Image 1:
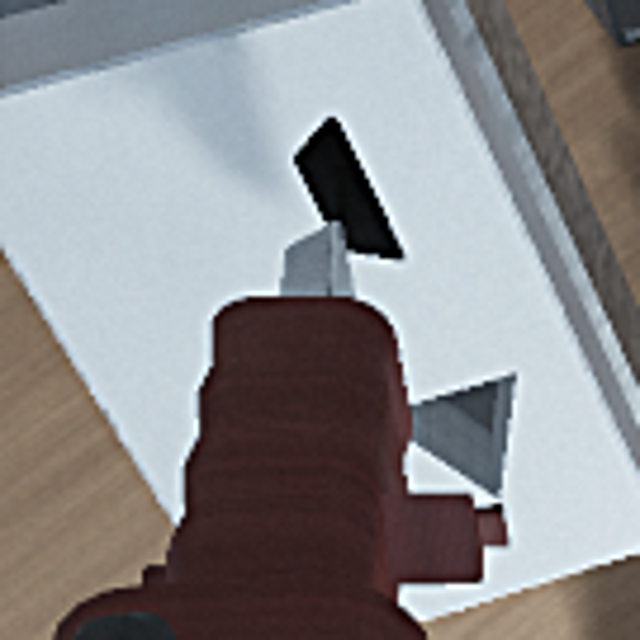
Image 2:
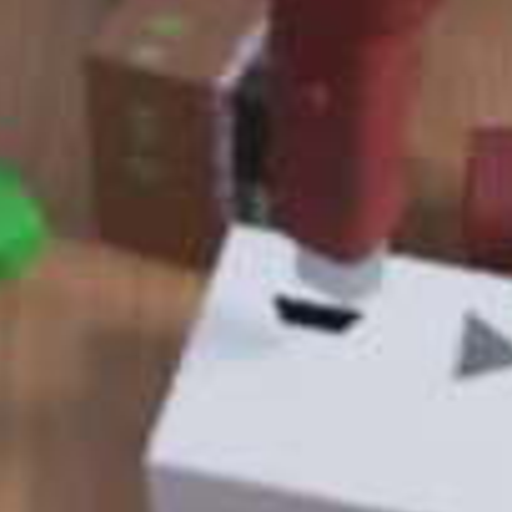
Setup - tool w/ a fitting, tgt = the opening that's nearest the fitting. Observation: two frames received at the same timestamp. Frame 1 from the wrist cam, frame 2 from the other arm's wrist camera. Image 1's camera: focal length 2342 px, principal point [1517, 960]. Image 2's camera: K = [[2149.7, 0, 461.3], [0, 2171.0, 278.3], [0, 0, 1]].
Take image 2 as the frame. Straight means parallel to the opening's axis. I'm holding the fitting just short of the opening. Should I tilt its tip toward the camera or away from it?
Toward the camera.
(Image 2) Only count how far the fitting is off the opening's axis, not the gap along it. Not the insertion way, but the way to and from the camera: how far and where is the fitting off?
3.6 mm too close to the camera
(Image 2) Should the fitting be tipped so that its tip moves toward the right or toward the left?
Its tip should move toward the right.
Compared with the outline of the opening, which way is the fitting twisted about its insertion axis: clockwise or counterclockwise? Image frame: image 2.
It's twisted clockwise.
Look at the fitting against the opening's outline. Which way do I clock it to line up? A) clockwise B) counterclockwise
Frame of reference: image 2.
B
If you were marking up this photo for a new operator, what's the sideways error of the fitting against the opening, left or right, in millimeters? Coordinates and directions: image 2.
Right, 2.0 mm
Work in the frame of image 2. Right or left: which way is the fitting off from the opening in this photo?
It's off to the right.
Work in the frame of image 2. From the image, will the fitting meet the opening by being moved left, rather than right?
Yes
